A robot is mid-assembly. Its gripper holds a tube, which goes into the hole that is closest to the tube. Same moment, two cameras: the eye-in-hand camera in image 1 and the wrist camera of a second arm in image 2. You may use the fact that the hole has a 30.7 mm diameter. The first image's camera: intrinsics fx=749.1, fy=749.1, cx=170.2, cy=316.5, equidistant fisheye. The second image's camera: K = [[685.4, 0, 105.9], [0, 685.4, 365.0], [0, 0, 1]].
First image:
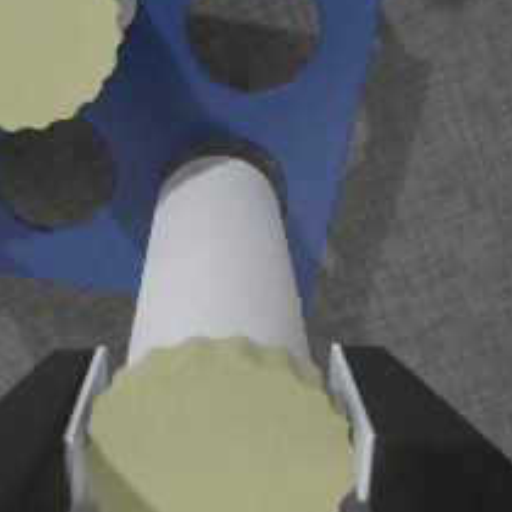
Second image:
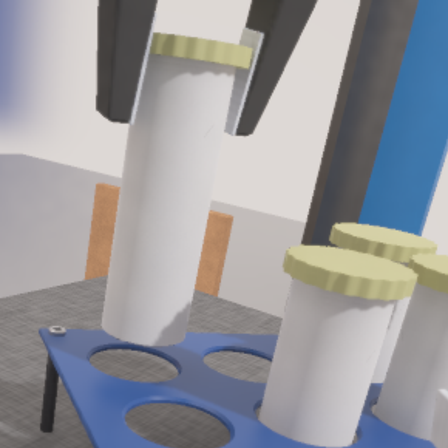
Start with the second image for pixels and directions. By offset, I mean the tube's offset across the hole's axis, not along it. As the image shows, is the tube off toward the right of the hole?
Yes
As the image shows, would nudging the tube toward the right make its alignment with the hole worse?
Yes
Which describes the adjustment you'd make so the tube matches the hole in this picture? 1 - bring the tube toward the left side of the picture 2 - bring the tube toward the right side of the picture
1
